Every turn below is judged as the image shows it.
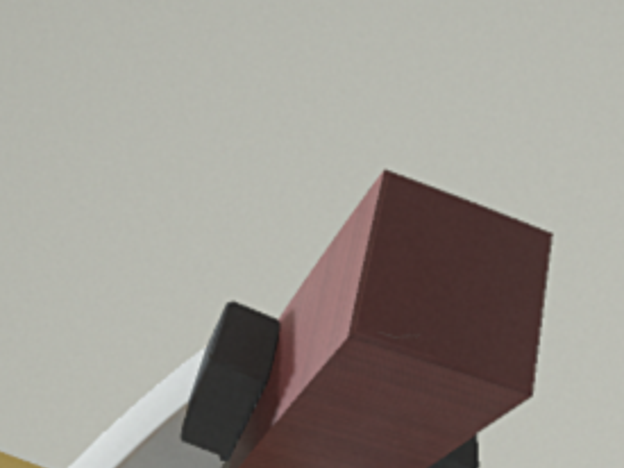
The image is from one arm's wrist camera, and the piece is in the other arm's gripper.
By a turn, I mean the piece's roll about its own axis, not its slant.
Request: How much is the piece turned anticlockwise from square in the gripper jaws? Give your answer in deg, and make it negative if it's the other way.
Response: 7

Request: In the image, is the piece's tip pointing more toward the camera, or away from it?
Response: Toward
